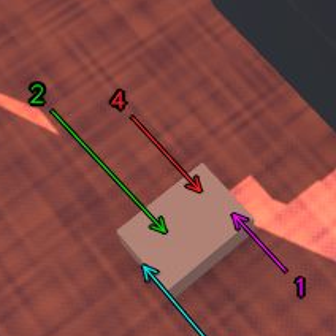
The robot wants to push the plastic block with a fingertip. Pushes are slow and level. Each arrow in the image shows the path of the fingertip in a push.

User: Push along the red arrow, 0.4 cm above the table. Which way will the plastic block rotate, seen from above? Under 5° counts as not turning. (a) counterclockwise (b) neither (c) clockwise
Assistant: c
